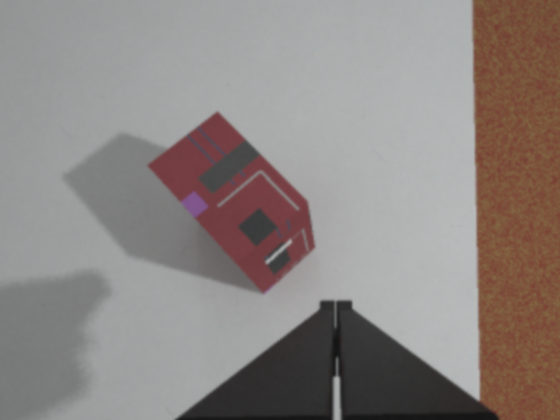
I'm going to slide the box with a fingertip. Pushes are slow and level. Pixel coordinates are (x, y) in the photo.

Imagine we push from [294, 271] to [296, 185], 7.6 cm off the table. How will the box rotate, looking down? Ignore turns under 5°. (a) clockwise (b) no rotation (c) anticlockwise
c

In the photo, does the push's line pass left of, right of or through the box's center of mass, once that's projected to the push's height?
Right of it

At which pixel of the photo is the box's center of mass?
[243, 212]

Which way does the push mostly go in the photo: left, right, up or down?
up
